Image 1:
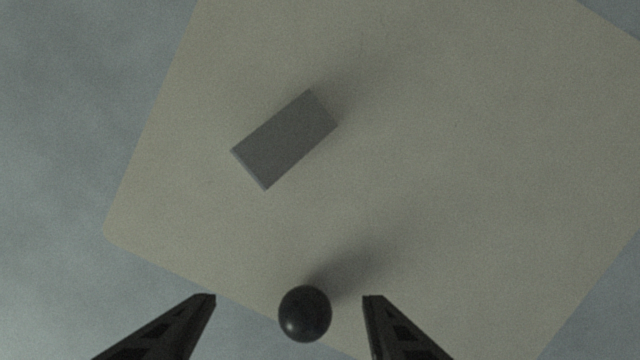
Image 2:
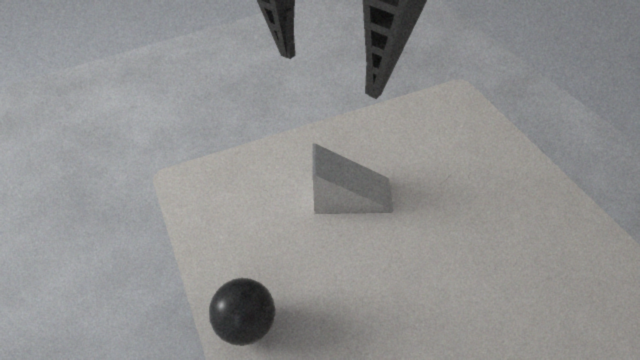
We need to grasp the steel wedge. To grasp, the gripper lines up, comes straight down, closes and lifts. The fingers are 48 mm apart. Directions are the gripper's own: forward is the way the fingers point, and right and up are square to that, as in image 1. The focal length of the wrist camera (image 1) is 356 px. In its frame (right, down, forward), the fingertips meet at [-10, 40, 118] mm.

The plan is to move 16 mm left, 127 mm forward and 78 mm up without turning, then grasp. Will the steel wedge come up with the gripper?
No
